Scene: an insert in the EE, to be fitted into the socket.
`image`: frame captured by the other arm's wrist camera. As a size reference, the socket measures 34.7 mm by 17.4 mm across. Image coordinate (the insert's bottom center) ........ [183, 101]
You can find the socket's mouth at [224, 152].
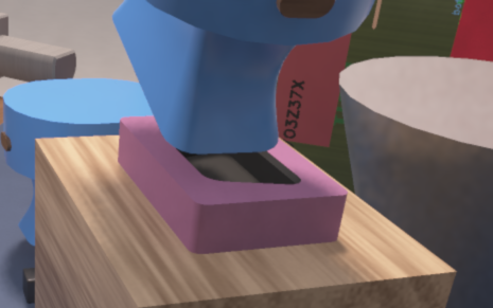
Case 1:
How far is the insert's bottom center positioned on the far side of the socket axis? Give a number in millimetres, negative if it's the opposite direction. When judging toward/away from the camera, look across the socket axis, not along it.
1.5

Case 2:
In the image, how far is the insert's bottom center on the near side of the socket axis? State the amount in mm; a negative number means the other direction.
-1.5

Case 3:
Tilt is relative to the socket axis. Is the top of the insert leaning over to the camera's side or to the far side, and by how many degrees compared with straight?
To the camera's side, 18 degrees.

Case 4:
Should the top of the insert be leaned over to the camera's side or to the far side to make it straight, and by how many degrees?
To the far side, 18 degrees.

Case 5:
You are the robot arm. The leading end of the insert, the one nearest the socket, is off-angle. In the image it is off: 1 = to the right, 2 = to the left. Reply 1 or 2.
2

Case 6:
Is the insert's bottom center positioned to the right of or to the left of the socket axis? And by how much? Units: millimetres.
left, 9.7 mm

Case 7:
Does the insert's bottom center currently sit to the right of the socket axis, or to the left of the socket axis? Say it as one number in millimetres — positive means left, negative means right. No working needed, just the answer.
9.7
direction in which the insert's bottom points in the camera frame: [-0.20, 0.62, 0.76]
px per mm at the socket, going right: 4.8
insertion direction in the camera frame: [-0.08, 0.85, 0.52]
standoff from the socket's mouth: 9.4 mm
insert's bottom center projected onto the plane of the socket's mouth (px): [179, 145]
